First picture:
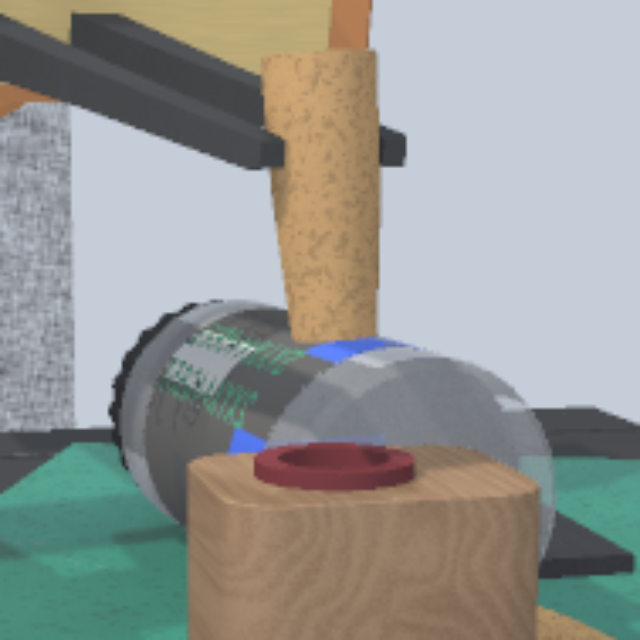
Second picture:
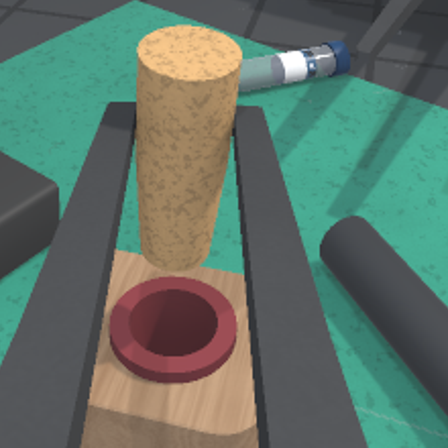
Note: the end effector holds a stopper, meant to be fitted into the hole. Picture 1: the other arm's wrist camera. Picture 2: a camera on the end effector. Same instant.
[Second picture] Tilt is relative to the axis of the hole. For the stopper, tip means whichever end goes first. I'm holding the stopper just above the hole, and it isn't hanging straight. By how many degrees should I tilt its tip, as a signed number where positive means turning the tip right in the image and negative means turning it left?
2°

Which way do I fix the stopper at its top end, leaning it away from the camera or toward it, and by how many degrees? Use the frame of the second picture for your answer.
Away from the camera, 4°

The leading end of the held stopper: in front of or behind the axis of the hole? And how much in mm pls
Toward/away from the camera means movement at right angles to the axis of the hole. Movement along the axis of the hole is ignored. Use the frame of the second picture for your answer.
0.3 mm in front

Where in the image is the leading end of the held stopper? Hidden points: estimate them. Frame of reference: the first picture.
[334, 337]

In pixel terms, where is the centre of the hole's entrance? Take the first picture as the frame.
[334, 457]

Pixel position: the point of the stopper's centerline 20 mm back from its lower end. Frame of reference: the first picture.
[326, 192]

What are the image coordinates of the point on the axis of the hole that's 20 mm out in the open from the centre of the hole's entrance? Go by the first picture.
[335, 316]

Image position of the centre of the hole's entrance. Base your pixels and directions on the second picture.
[173, 321]

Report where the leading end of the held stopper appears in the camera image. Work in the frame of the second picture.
[175, 245]

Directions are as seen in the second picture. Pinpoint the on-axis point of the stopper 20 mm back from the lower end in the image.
[182, 151]

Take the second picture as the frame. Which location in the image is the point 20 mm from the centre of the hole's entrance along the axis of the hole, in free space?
[175, 230]

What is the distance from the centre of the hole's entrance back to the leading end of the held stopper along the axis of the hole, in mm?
17.0

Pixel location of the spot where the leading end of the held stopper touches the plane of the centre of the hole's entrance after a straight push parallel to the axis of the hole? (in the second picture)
[173, 322]

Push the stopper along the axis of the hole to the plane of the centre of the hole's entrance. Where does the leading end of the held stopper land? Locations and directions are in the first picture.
[333, 457]

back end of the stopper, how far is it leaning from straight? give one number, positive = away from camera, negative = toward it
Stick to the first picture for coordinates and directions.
+2°

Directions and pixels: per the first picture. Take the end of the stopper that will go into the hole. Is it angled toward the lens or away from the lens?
Toward the lens
